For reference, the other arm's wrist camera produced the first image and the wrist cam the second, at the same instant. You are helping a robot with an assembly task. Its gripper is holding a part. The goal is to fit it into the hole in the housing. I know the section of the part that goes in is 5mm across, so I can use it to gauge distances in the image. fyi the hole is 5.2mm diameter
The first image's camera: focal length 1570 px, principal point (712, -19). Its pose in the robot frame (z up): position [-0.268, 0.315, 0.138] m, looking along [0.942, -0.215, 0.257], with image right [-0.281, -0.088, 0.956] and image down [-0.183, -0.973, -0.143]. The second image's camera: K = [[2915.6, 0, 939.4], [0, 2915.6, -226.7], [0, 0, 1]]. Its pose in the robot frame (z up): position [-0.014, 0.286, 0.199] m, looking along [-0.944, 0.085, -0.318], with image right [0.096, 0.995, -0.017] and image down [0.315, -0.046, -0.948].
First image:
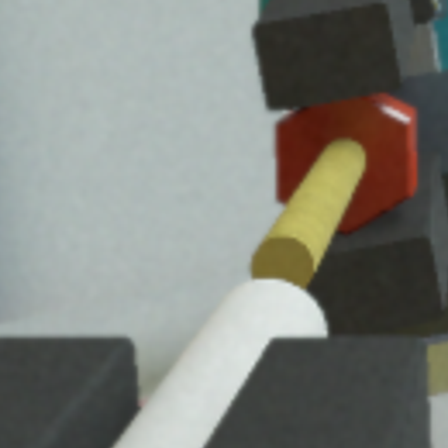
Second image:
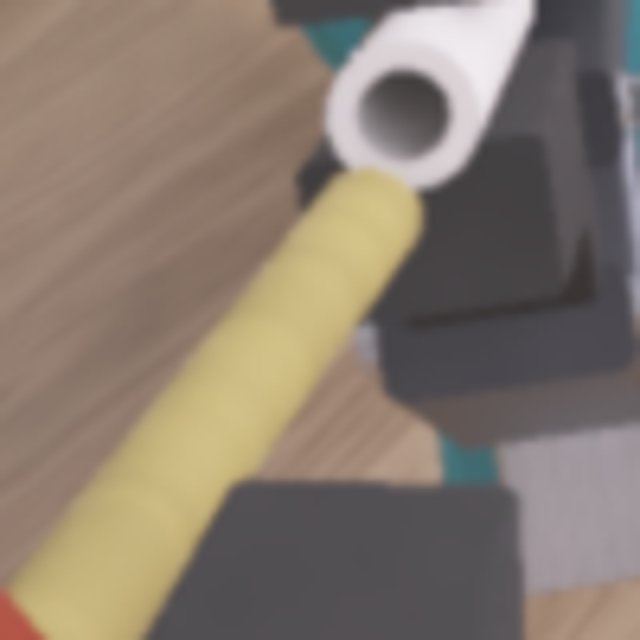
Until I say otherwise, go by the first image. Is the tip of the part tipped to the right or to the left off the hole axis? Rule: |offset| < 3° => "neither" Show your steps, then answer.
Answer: Tip at (282, 266)
50 mm back along its center line: (340, 166)
If it were straight, that would be at (403, 88)
The difference has a component of 64.5 px to the left
At about 9.04 px/mm, that's 64.5 / 9.04 = 7.1 mm
Its tail end leans asin(7.1 / 50) = 8° that way, so its tip points to the right
Answer: Right
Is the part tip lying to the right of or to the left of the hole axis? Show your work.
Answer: Tip at (282, 266), hole at (269, 332)
Gap along the axis ≈ 13.6 mm
Pushed straight in, it lands at (230, 342)
Its miss has a component of 39.7 px to the left
Scale that way ≈ 14.13 px/mm
Offset = 39.7 / 14.13 = 2.8 mm
Answer: Left
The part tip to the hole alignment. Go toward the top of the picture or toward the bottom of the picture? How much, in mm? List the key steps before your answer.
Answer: Tip at (282, 266), hole at (269, 332)
Gap along the axis ≈ 13.6 mm
Pushed straight in, it lands at (230, 342)
Its miss has a component of 9.9 px toward the bottom of the picture
Scale that way ≈ 13.14 px/mm
Offset = 9.9 / 13.14 = 0.8 mm
Answer: Up, 0.8 mm
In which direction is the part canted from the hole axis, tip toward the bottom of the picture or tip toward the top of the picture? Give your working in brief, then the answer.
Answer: Tip at (282, 266)
50 mm back along its center line: (340, 166)
If it were straight, that would be at (403, 88)
The difference has a component of 74.8 px toward the bottom of the picture
At about 8.66 px/mm, that's 74.8 / 8.66 = 8.6 mm
Its tail end leans asin(8.6 / 50) = 10° that way, so its tip points toward the top of the picture
Answer: Up
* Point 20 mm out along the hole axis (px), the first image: (335, 228)
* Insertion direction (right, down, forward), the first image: [0.00, 0.22, -0.98]
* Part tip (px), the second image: (370, 215)
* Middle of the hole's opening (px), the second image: (404, 114)
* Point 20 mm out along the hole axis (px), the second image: (363, 179)
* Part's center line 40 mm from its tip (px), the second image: (82, 601)
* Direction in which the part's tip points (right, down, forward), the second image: [0.07, -0.20, 0.98]
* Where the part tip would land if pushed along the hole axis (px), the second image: (397, 168)
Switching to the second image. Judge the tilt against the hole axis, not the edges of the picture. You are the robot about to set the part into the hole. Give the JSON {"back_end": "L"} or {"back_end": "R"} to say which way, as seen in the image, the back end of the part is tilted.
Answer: {"back_end": "L"}
